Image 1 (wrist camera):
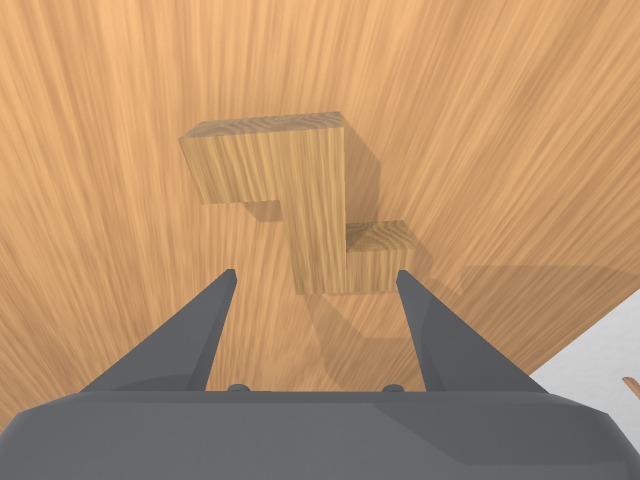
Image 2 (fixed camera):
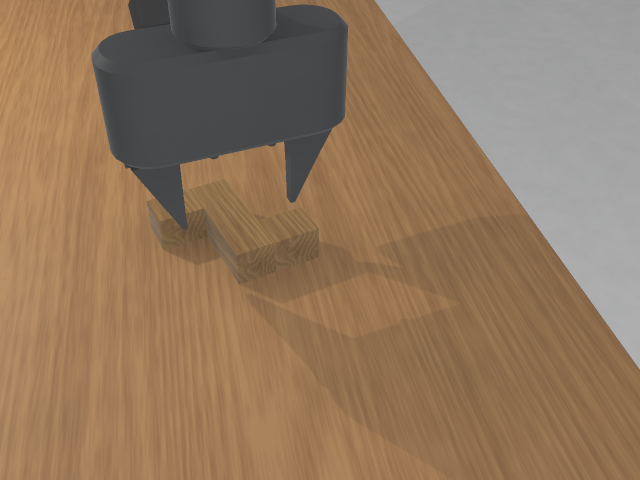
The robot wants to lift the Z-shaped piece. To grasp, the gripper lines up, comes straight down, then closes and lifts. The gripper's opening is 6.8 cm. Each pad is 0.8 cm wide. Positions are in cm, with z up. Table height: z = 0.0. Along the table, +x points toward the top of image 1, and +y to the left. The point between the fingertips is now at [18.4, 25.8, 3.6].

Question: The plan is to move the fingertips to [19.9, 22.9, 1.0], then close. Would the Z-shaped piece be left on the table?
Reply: Yes

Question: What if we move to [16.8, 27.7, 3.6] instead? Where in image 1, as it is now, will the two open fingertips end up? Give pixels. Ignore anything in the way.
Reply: [199, 300] and [349, 301]

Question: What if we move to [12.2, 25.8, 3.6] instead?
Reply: [255, 357] and [379, 358]

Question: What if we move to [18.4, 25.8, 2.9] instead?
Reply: [239, 263] and [393, 264]
